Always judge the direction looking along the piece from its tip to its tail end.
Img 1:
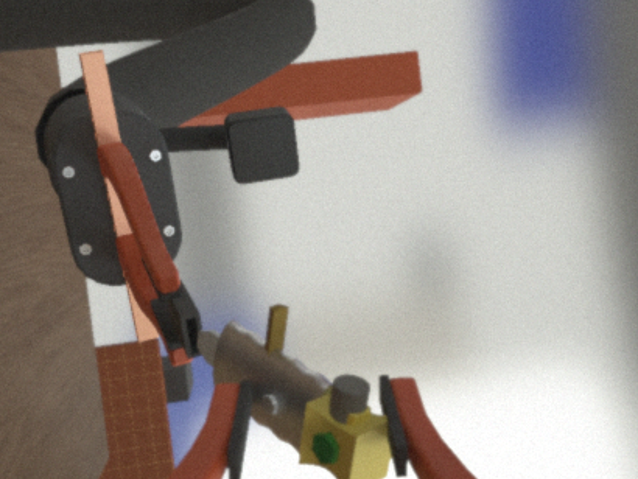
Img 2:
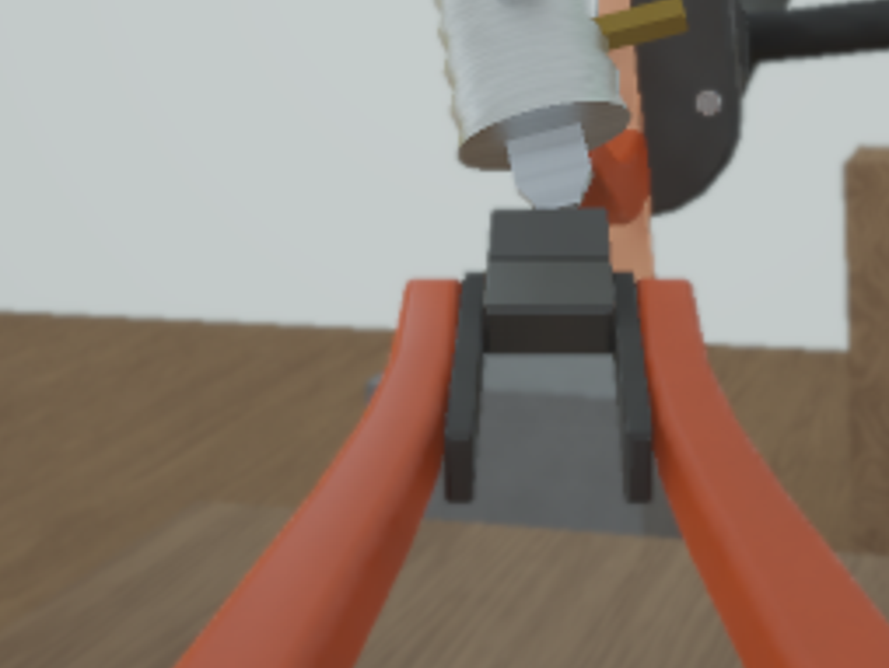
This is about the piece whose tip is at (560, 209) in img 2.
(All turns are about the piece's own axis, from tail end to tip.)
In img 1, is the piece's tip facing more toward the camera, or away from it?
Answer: Away

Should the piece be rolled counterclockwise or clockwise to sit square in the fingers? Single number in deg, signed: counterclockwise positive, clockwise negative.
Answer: -13

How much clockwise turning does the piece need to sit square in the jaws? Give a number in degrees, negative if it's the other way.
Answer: 13

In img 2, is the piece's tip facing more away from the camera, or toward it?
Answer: Toward
